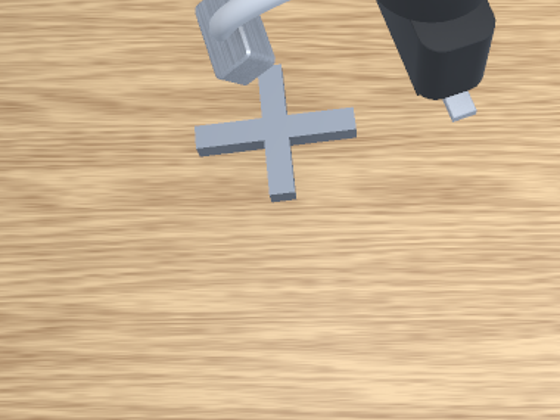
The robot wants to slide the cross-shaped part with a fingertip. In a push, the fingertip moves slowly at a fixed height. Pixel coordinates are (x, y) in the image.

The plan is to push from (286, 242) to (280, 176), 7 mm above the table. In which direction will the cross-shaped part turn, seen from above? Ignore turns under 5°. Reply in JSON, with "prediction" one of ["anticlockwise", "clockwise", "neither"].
{"prediction": "neither"}

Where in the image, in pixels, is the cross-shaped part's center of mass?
(276, 132)
